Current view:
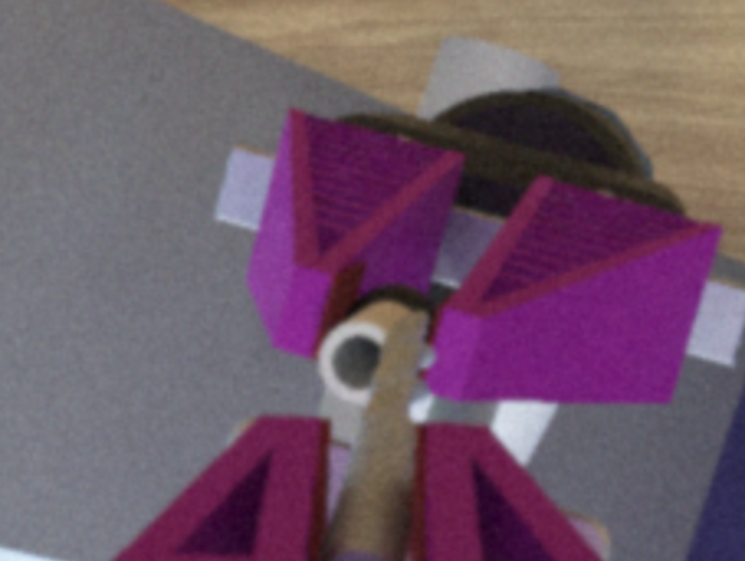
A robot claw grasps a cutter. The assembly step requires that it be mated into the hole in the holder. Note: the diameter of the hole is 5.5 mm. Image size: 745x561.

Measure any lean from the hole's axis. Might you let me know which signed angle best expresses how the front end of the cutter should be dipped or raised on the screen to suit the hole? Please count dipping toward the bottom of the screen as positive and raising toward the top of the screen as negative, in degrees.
+5.0°
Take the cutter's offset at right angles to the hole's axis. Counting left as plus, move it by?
6 mm
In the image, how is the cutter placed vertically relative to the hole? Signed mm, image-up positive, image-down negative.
+3 mm
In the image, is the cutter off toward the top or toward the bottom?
Top
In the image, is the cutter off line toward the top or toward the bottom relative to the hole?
Toward the top
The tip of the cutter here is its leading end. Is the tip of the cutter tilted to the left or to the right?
The tip is tilted to the left.
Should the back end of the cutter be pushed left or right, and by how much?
Left, 5.7°
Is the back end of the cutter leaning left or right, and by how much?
Right, 5.7°
